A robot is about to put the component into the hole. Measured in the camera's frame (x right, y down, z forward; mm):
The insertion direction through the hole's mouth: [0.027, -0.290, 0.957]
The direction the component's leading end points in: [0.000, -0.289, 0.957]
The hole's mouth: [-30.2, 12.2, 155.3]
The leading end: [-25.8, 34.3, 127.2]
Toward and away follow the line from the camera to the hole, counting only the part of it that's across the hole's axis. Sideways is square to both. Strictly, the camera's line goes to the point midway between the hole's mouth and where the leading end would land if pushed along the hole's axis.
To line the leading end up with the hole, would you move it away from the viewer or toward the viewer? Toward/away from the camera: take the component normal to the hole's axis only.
Toward
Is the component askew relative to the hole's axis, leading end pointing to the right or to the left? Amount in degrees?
Left, 1.4°
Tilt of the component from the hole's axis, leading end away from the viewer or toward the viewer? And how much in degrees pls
Away, 0.8°
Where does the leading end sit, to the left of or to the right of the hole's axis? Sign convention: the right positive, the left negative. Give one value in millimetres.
+10.6
